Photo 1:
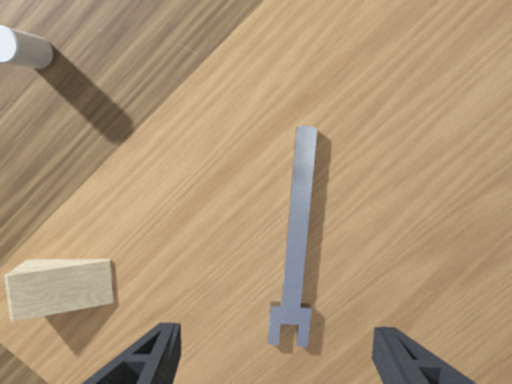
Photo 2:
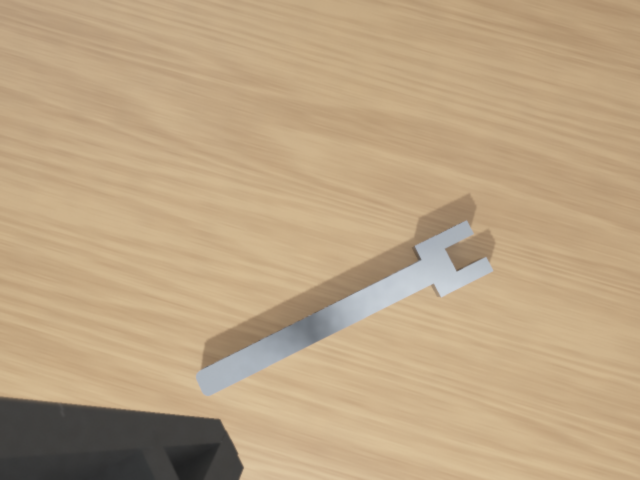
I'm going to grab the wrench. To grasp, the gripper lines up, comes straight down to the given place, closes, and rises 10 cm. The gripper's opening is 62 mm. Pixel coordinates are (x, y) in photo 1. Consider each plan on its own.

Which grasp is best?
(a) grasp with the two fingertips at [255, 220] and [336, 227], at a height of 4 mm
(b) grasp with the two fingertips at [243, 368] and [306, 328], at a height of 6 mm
(a)
